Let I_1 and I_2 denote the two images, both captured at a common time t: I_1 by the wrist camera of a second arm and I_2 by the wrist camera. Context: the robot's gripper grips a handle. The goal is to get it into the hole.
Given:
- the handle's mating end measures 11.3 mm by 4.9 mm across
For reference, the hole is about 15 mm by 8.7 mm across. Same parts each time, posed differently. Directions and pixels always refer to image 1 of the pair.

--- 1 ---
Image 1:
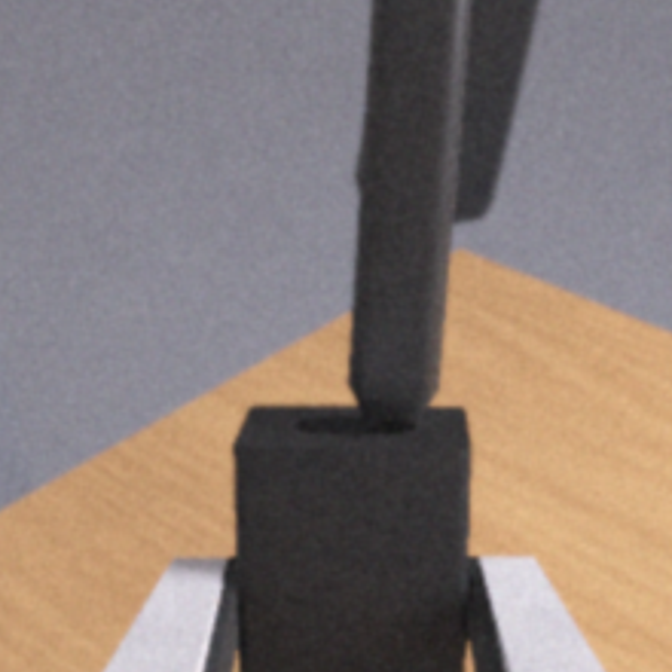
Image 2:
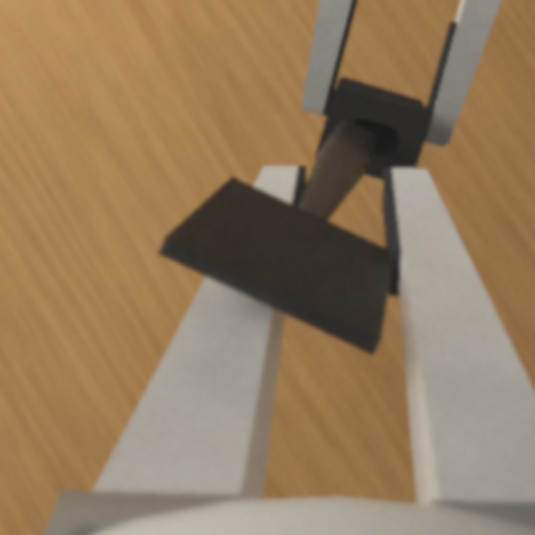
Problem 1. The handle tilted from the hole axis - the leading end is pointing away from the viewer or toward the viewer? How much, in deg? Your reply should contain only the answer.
toward, 2°
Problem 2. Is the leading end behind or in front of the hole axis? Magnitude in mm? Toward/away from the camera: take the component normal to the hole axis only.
0 mm
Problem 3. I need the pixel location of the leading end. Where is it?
[390, 419]
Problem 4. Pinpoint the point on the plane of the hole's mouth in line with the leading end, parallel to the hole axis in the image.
[390, 426]

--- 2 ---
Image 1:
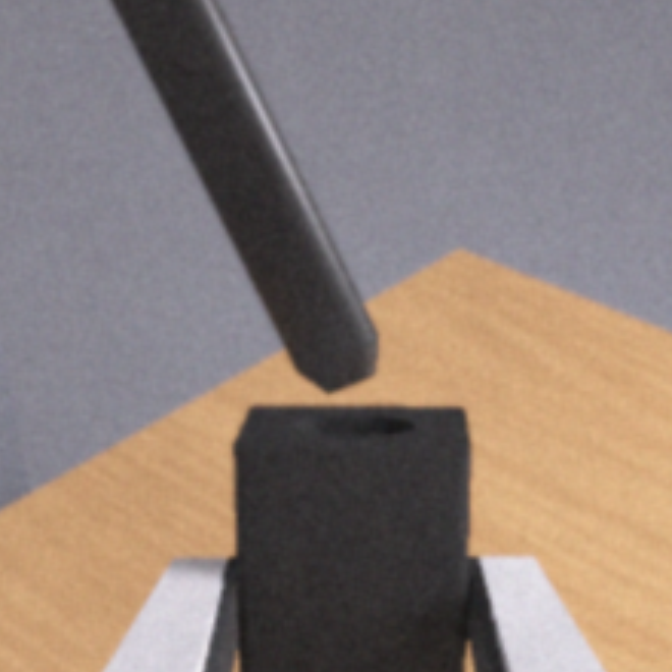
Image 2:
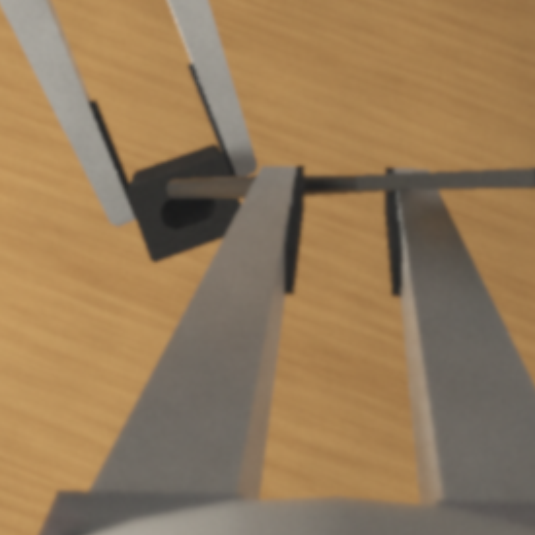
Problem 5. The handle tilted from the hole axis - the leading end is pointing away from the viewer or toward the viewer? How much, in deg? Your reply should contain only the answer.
toward, 2°
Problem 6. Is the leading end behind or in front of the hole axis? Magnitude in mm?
in front, 7 mm
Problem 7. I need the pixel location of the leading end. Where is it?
[352, 383]
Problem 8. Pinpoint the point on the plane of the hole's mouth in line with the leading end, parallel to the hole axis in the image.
[352, 440]
